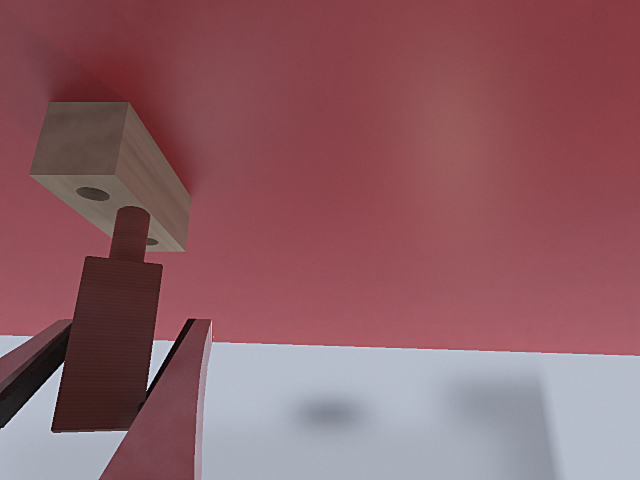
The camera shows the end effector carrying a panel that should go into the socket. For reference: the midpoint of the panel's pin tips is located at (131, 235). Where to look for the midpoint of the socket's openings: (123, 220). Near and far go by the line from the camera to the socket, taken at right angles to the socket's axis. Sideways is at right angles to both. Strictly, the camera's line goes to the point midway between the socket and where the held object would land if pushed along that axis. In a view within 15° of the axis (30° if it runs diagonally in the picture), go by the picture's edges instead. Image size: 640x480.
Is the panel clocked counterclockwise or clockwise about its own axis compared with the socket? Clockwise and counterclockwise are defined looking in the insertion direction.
clockwise
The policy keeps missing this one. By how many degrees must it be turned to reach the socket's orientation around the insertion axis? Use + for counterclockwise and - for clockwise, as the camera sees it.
25°
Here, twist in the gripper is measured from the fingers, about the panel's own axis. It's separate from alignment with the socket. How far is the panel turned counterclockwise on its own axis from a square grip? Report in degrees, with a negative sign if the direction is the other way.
-25
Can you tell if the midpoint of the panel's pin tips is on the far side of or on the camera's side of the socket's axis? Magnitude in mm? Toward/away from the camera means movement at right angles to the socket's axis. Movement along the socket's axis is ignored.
9.9 mm to the camera's side
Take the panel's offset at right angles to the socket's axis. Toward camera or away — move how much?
9.9 mm away from the camera.
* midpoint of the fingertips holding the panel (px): (138, 325)
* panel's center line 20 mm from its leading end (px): (118, 314)
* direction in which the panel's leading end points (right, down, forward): [0.00, -0.94, 0.35]
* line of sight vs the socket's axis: 69°
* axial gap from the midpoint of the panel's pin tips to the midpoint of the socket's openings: 7.3 mm
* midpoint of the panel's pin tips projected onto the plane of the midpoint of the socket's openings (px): (136, 209)
